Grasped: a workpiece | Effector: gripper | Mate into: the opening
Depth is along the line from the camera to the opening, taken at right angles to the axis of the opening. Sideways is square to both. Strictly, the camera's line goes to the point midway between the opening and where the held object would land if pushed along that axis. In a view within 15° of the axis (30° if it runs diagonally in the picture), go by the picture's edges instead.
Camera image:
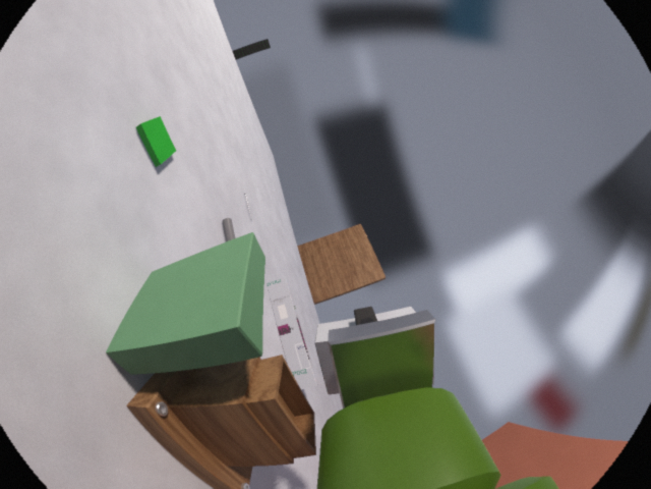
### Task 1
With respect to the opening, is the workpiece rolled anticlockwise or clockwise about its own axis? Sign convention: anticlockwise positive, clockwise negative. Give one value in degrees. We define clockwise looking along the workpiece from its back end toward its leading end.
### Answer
-1.5

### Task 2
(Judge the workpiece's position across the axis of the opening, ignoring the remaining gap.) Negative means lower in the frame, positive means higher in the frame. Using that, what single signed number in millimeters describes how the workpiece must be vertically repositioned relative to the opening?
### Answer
-19.5 mm

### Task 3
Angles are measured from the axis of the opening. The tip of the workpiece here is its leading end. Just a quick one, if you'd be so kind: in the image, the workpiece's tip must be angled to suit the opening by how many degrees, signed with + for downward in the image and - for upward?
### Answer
+9.9°

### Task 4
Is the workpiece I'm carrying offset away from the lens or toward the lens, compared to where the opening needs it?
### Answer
It's offset away from the lens.

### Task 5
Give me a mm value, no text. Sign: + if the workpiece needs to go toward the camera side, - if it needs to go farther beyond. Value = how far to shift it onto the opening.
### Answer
7.6
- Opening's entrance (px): [298, 407]
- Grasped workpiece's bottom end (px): [322, 360]
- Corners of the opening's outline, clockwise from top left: [283, 360], [313, 412], [314, 450], [277, 398]
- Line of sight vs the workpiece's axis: 81.4°
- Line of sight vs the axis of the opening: 73.1°
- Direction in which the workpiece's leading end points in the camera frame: [-0.98, 0.18, 0.08]
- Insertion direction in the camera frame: [-0.94, 0.33, -0.01]
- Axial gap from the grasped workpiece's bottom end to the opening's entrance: 15.4 mm
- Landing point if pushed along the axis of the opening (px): [292, 368]
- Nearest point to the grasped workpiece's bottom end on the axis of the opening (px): [332, 399]
